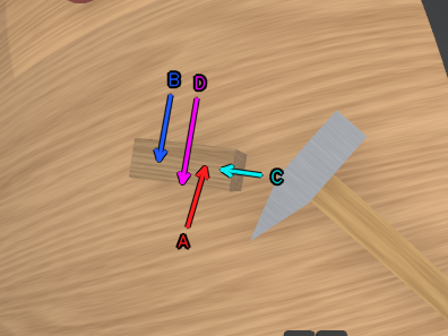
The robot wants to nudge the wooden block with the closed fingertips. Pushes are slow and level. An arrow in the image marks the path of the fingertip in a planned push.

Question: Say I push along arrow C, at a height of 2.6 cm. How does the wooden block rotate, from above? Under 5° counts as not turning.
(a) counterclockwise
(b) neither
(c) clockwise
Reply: b
